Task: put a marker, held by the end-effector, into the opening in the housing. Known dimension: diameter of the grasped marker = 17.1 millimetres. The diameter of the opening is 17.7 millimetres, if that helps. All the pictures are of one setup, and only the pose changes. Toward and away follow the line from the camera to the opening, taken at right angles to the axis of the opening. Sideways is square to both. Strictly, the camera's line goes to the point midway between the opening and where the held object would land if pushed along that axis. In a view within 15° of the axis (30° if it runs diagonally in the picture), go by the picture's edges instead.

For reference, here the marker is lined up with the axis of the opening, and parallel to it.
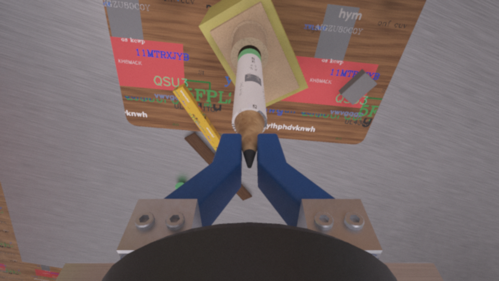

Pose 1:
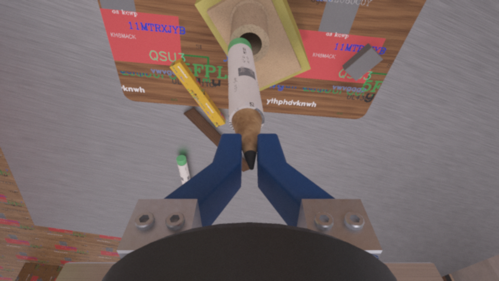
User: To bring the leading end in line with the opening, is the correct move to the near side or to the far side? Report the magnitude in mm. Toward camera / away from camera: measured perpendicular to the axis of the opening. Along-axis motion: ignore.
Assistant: Near side, 3.1 mm

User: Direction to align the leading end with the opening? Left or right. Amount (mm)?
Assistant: Right, 7.0 mm

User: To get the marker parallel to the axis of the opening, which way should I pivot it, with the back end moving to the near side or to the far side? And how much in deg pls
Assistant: Far side, 4°

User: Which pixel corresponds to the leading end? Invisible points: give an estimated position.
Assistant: [239, 49]

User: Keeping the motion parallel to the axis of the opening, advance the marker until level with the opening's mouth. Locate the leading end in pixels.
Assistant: [239, 48]

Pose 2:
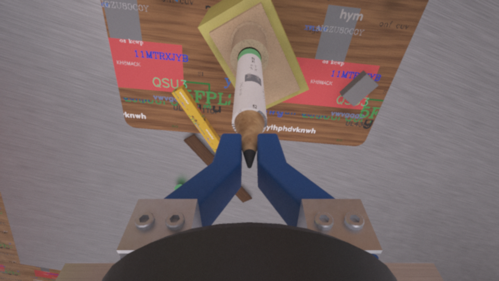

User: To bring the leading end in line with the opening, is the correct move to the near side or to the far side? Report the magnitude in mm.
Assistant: Near side, 0.1 mm

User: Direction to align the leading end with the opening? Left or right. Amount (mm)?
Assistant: 0.0 mm

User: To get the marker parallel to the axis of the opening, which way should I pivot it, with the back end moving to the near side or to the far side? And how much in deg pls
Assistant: 0°

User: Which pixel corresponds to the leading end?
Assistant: [249, 59]

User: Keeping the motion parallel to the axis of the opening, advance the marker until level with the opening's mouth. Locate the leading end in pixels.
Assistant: [249, 59]

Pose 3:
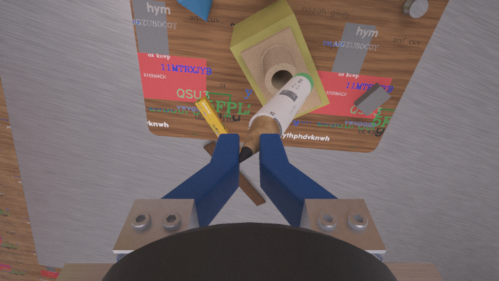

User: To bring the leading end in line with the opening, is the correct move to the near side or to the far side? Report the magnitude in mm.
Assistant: Far side, 0.8 mm

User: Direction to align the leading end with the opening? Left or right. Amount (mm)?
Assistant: Left, 14.0 mm

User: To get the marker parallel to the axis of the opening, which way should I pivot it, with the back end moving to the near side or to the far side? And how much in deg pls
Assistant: Far side, 16°

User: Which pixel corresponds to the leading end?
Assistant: [302, 83]

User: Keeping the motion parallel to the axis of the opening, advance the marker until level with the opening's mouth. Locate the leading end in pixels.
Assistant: [298, 73]

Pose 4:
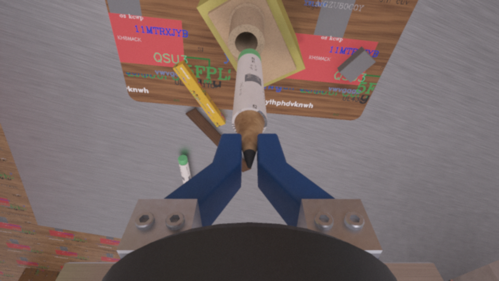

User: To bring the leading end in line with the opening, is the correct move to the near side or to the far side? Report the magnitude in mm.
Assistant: Near side, 4.5 mm

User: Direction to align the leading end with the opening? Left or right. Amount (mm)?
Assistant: Left, 2.8 mm

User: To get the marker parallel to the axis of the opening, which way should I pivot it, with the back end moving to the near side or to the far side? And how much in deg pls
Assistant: Far side, 7°

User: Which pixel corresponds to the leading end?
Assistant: [249, 59]

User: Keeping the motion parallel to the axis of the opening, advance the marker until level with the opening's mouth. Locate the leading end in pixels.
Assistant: [249, 48]

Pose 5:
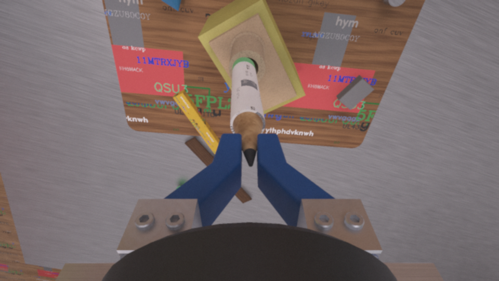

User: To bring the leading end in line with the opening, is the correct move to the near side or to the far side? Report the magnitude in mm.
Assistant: Far side, 3.0 mm

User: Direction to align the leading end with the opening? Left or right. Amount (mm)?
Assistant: Right, 2.6 mm

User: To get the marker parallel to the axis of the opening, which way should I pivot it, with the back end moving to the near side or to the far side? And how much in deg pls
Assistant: Far side, 4°

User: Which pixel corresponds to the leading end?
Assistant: [243, 68]

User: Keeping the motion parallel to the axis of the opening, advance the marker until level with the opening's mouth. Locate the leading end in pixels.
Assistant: [243, 64]

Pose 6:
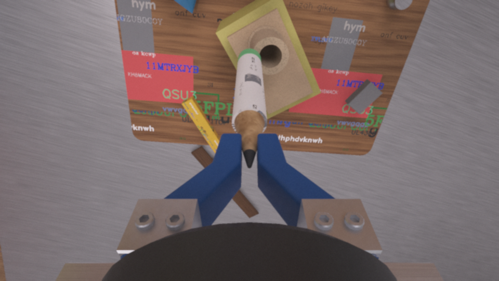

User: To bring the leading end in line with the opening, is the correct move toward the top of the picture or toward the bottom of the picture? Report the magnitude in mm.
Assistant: Down, 0.2 mm

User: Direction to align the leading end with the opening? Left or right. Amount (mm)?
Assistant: Right, 16.6 mm

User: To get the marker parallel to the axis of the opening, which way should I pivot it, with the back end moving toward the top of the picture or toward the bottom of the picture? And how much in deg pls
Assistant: Up, 6°

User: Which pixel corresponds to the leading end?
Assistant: [249, 59]

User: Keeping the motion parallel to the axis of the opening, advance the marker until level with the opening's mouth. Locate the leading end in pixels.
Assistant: [249, 56]

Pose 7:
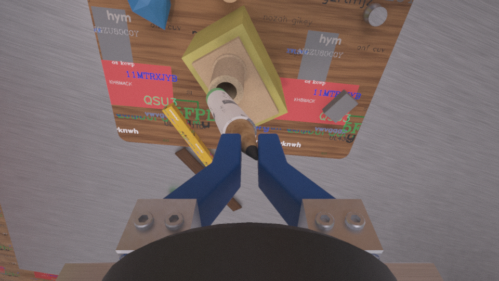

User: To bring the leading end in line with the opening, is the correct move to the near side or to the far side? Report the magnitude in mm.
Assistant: Near side, 1.9 mm

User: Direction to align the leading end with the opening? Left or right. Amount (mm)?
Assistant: Right, 6.2 mm

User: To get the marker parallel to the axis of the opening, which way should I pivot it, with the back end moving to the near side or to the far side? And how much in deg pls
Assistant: Far side, 19°

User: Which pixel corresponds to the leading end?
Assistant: [216, 98]

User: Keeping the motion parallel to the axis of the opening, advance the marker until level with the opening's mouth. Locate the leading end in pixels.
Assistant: [218, 92]
